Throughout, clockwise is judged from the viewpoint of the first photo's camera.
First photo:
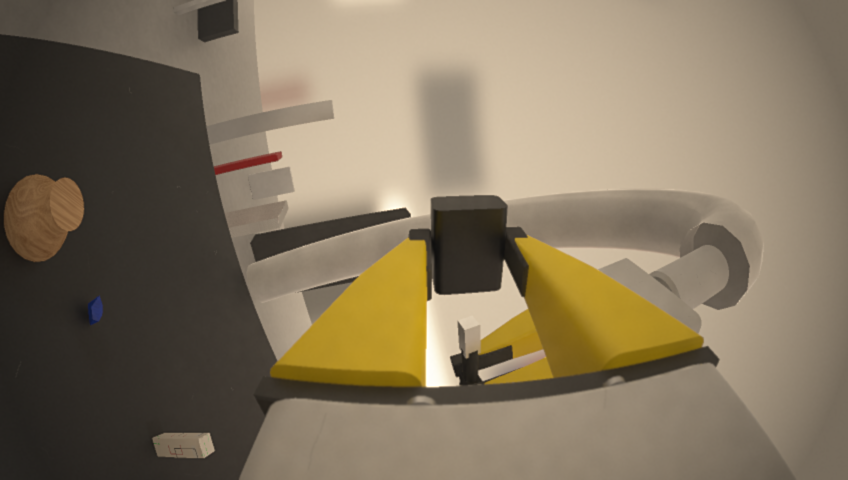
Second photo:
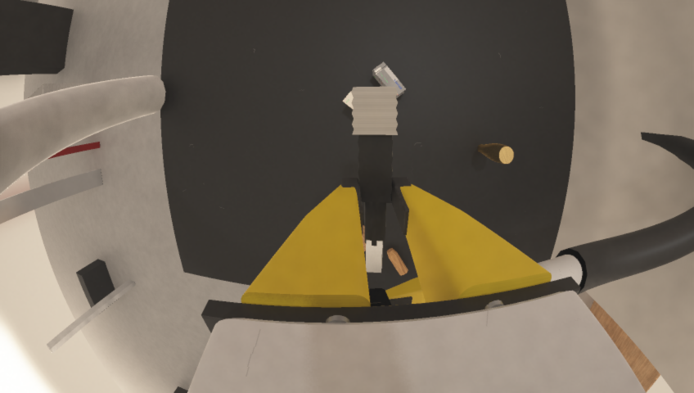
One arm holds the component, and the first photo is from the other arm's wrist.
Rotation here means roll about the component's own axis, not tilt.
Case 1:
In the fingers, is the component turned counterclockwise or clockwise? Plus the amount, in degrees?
counterclockwise, 10°
